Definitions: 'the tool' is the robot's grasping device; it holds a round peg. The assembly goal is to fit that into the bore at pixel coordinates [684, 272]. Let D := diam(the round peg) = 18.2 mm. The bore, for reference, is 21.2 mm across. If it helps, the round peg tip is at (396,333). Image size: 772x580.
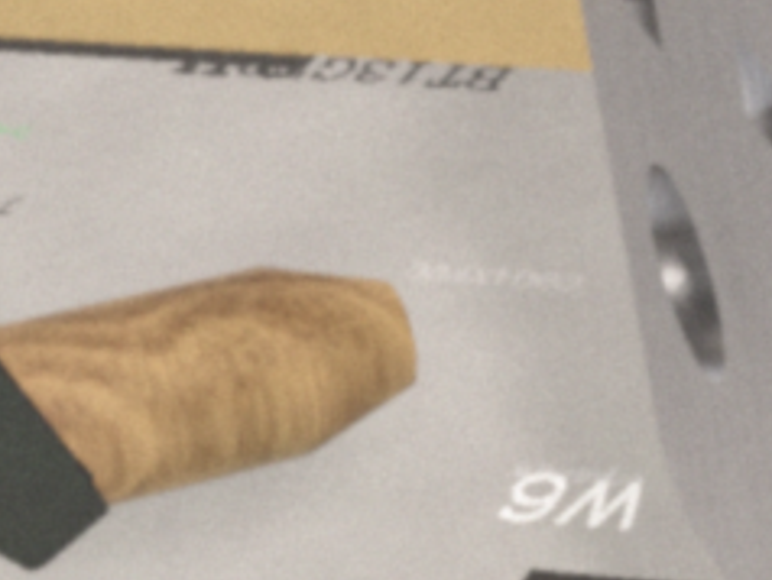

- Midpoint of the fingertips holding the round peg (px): (26,456)
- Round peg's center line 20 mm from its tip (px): (185,384)
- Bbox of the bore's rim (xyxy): [646, 163, 724, 380]
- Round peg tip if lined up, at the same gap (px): (421,347)
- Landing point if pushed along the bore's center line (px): (649,262)
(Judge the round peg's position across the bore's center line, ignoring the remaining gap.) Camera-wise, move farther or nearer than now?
Nearer
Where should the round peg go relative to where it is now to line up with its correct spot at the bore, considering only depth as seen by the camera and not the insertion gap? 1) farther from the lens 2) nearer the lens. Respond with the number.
2
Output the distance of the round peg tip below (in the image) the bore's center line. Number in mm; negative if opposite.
-1.8
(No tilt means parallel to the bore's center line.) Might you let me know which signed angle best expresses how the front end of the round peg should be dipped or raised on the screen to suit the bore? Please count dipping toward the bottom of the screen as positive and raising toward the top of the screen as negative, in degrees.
-2°
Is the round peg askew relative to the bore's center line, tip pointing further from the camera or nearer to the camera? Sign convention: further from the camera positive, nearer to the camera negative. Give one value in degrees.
9
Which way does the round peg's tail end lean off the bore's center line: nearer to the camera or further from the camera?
Nearer
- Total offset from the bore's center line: 15.3 mm
